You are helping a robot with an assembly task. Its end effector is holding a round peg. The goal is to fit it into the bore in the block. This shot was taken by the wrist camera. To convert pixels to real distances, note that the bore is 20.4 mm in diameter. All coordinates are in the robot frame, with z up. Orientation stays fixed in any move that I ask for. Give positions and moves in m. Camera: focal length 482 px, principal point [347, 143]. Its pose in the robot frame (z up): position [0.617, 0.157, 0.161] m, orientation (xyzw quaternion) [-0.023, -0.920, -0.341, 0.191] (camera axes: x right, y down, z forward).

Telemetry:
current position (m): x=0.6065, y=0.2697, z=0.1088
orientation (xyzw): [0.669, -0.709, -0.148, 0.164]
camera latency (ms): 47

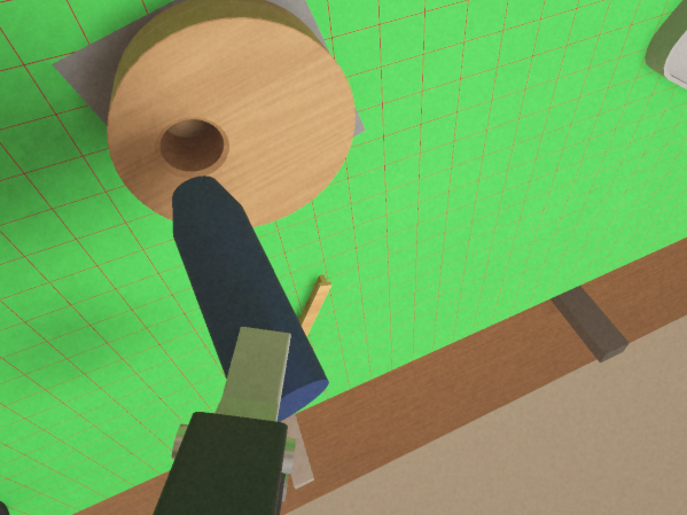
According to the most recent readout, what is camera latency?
47 ms

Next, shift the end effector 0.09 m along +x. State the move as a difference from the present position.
x=0.0900, y=0.0000, z=0.0000
